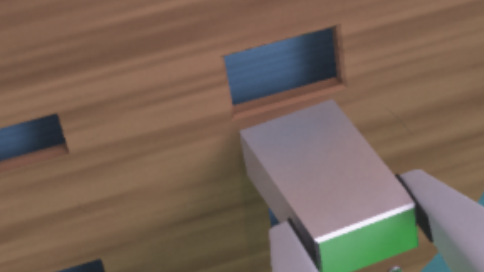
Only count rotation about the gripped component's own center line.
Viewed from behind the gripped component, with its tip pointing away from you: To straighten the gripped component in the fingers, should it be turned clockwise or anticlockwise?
anticlockwise
